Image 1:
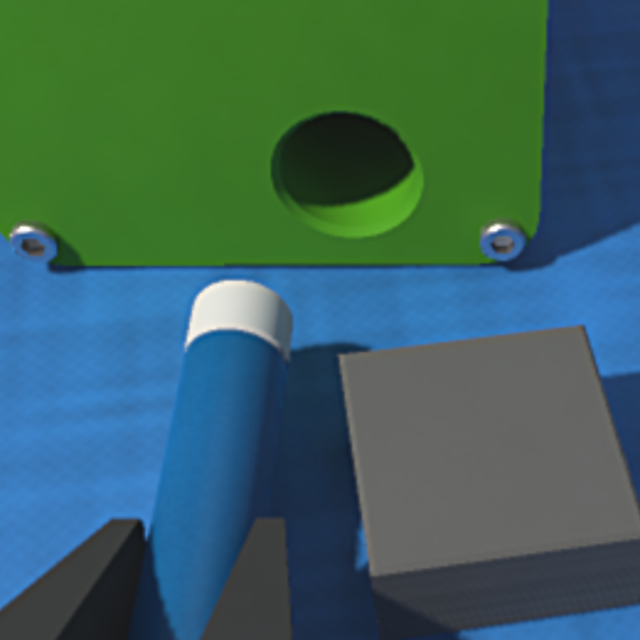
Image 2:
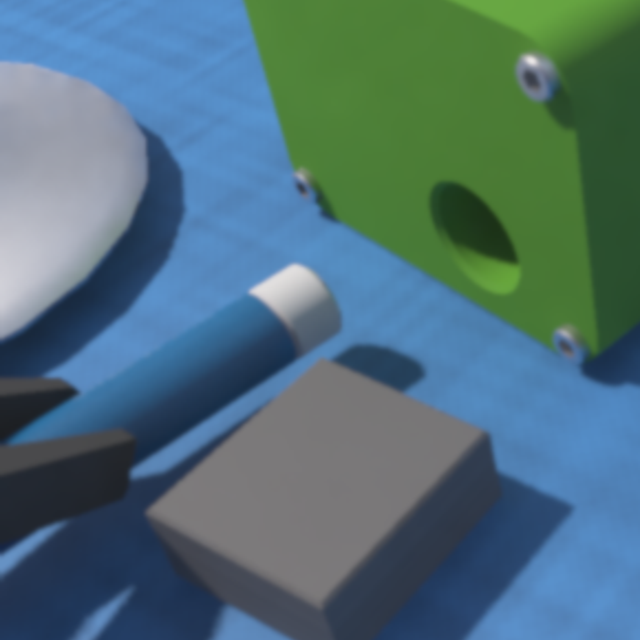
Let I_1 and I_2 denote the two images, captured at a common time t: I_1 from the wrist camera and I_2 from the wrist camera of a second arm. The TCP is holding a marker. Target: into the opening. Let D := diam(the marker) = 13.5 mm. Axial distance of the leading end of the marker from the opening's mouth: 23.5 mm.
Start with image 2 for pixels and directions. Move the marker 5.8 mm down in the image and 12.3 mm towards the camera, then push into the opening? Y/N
Yes. It's already straight, so go ahead.
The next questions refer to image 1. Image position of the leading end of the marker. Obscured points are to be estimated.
(244, 312)
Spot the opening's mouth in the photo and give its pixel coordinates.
(347, 177)
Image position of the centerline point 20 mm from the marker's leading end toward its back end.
(226, 422)
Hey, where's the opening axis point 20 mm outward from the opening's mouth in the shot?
(338, 271)
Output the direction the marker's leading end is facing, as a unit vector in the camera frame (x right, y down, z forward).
[0.00, -0.82, 0.58]
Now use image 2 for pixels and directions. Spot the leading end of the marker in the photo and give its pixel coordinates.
(319, 297)
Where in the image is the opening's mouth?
(473, 238)
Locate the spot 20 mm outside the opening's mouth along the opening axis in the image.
(381, 299)
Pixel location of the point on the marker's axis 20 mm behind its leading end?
(217, 361)
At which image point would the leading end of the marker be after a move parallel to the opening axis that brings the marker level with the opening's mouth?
(426, 228)
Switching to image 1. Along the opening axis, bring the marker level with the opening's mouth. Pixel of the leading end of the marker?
(261, 201)
